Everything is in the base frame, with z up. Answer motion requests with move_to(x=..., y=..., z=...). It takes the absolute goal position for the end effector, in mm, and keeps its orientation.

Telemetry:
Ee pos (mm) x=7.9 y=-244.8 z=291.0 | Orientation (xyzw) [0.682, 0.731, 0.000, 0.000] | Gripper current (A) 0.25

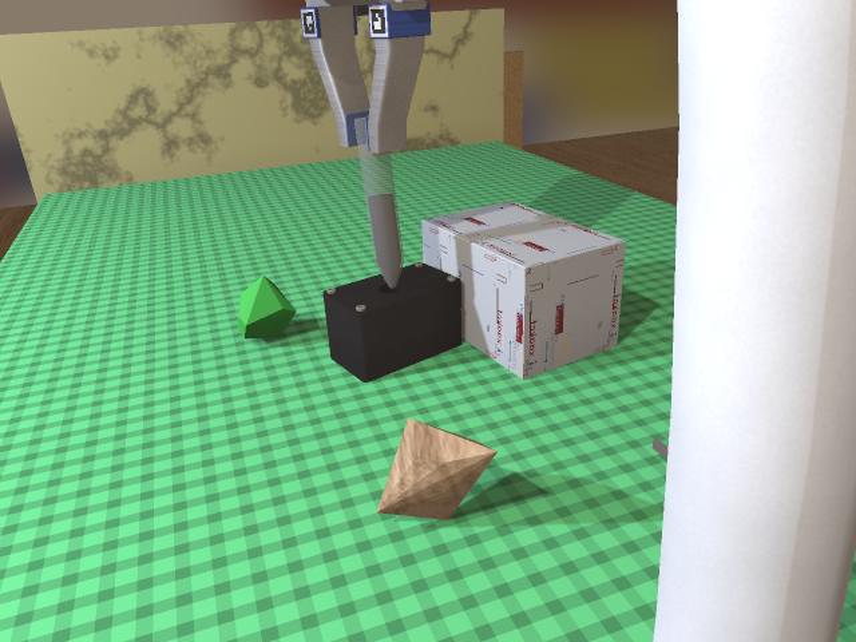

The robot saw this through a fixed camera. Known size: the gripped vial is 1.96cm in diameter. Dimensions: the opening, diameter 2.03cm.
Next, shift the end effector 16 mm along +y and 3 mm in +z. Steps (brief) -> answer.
Now at x=7.9 y=-244.8 z=291.0
Move by x=0.0 y=16.0 z=3.0
x: 7.9 + 0.0 = 7.9
y: -244.8 + 16.0 = -228.8
z: 291.0 + 3.0 = 294.0
Answer: move_to(x=7.9, y=-228.8, z=294.0)
